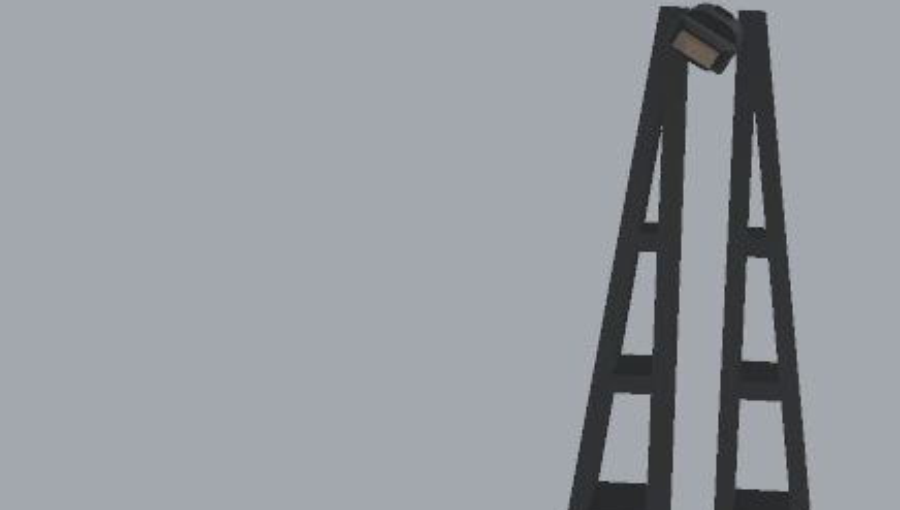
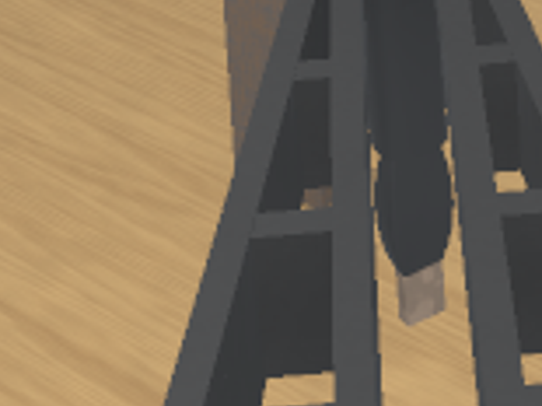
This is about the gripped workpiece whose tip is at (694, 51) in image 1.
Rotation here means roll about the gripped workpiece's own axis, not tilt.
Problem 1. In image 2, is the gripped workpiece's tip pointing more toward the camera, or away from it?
away
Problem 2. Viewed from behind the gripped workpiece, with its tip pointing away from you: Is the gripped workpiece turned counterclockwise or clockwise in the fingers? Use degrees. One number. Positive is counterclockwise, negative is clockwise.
29
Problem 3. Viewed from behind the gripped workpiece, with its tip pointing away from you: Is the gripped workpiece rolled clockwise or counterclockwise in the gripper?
counterclockwise
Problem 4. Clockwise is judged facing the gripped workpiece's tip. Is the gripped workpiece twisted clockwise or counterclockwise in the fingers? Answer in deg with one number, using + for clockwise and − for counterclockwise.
29
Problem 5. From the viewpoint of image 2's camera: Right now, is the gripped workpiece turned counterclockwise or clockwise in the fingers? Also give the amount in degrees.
29 degrees counterclockwise
